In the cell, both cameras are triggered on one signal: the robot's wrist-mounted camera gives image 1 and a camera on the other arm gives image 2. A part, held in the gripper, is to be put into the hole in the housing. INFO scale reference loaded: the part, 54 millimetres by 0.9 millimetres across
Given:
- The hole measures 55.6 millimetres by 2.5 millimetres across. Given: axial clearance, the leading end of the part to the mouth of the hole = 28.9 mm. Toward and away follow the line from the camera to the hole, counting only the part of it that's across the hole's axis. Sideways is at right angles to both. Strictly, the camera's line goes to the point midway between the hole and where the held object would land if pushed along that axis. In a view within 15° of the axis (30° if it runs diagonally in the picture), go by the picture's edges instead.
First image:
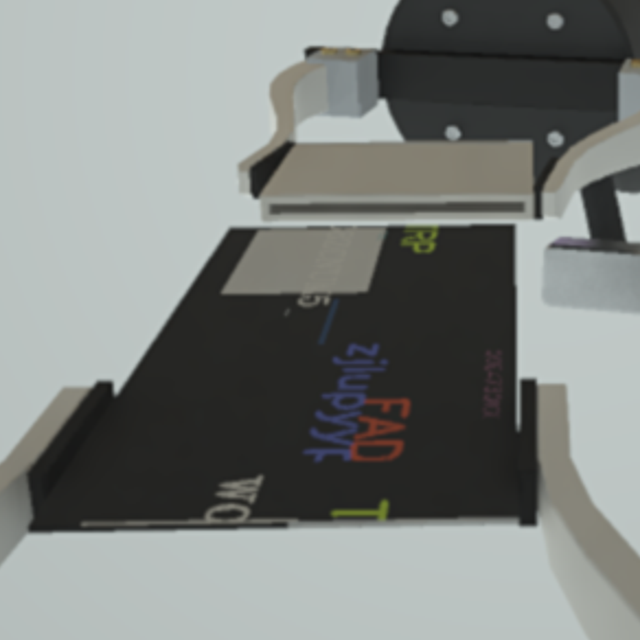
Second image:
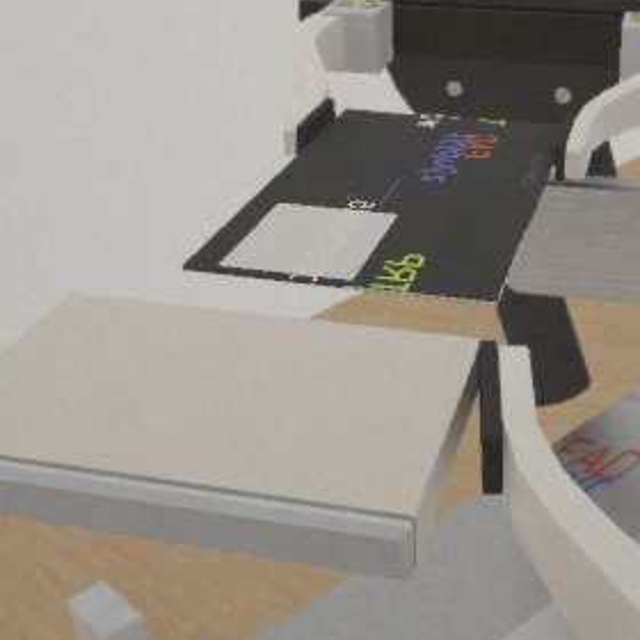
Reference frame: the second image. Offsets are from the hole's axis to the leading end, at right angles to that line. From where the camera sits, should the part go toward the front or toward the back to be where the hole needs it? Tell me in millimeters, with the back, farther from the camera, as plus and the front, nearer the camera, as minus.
-6.5 mm
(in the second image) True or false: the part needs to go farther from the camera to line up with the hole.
False
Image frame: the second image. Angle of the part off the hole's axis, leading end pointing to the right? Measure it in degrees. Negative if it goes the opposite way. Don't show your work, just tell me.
-0.7
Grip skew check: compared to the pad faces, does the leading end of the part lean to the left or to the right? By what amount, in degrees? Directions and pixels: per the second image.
Left, 1.0 deg
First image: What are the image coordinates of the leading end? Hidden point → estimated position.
(373, 227)
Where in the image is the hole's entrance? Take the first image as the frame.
(396, 207)
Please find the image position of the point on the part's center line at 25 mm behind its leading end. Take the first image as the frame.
(354, 285)
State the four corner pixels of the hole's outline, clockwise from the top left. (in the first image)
(268, 203), (524, 201), (524, 212), (269, 214)
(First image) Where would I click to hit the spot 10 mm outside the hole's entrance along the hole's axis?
(390, 225)
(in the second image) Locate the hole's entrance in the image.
(269, 334)
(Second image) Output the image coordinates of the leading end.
(334, 285)
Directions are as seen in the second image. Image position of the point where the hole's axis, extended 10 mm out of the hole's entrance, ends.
(295, 299)
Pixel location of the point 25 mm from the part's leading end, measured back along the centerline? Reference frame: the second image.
(379, 223)
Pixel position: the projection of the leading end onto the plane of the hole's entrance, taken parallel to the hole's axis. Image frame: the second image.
(267, 381)
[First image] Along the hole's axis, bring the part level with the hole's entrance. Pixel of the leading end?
(392, 175)
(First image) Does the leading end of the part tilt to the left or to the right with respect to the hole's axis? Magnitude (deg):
Left, 0.7 deg
